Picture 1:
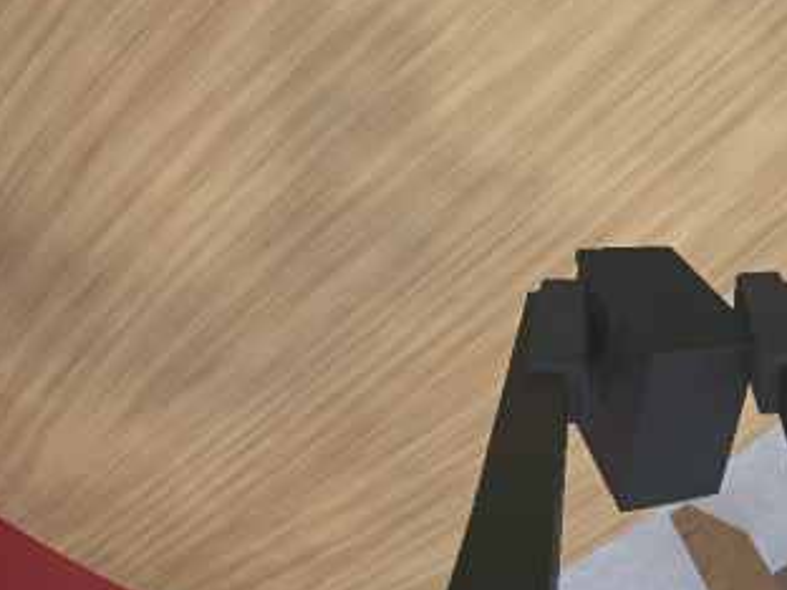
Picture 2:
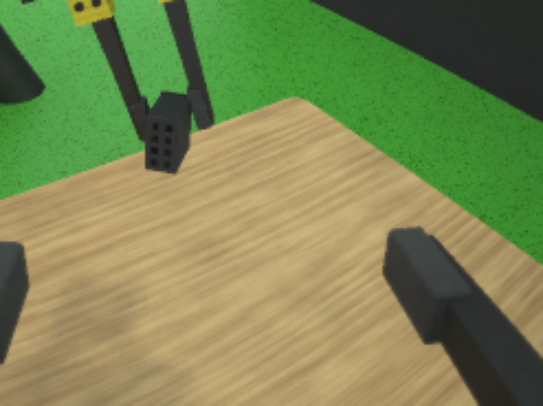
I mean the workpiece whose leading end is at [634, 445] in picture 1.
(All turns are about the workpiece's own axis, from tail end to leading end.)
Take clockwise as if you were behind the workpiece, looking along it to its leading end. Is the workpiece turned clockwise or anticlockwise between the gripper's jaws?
anticlockwise
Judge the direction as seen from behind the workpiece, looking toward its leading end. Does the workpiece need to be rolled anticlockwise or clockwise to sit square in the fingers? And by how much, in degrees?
clockwise, 19°
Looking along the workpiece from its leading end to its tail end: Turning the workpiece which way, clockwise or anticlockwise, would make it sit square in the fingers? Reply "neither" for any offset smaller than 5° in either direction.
anticlockwise
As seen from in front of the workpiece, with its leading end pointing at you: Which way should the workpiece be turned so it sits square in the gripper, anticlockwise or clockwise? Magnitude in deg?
anticlockwise, 19°
